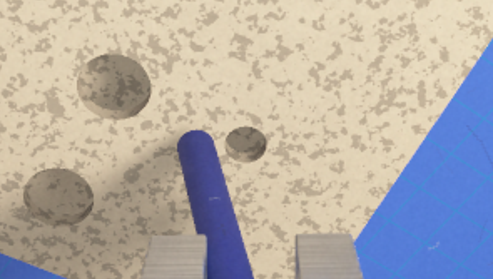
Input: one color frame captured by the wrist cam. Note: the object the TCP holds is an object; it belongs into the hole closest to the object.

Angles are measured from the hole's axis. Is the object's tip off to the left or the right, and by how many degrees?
The left, 9°

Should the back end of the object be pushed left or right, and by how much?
Left, 9°

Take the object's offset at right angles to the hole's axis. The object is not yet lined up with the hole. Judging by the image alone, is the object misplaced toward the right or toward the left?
Toward the left

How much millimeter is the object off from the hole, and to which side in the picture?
7 mm to the left
